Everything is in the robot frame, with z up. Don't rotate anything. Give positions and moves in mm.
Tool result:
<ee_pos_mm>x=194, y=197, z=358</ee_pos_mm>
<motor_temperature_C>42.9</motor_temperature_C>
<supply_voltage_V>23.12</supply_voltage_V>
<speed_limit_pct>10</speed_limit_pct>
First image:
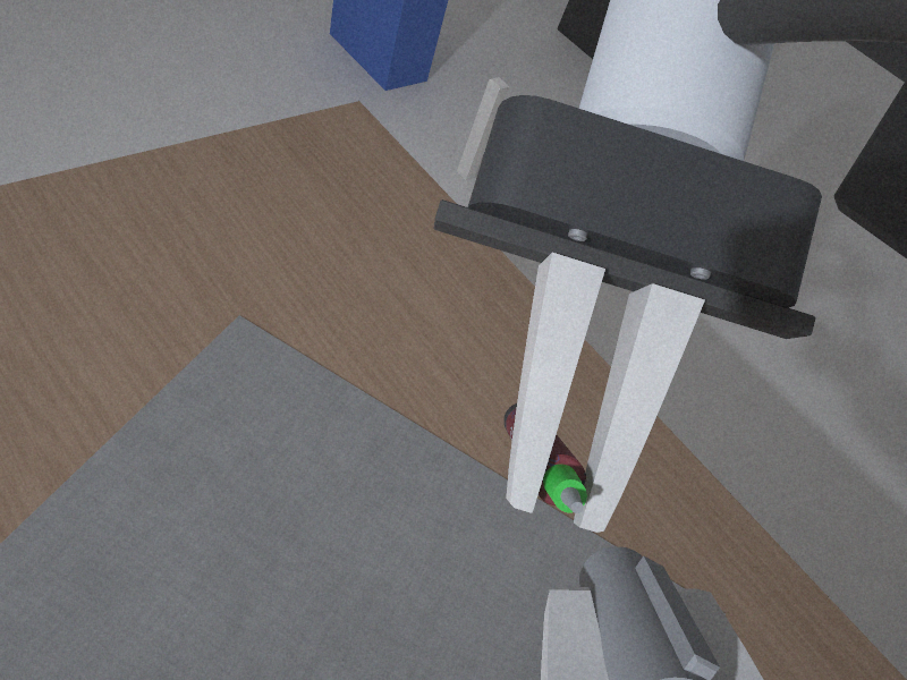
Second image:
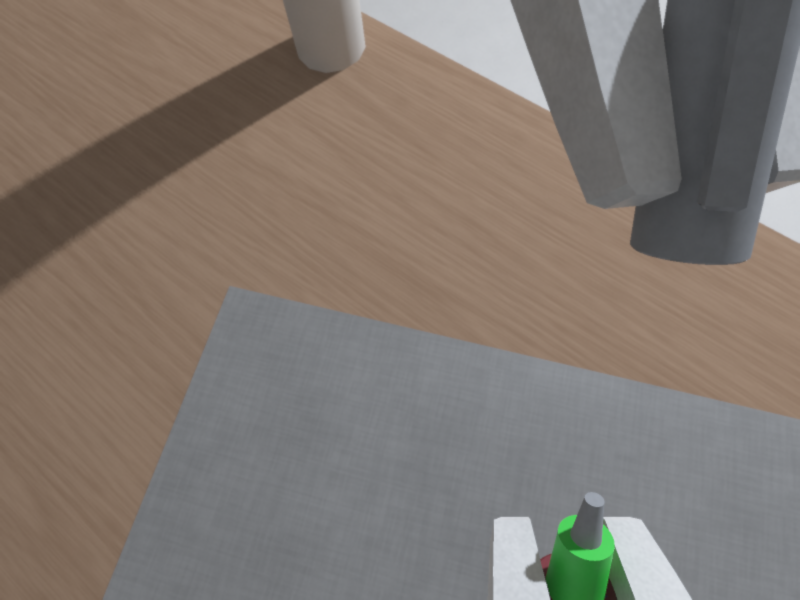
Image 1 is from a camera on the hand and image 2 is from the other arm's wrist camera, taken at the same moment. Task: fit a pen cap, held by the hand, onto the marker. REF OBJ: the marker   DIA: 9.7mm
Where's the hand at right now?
x=194, y=197, z=358
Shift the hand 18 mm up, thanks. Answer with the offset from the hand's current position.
x=0, y=0, z=18
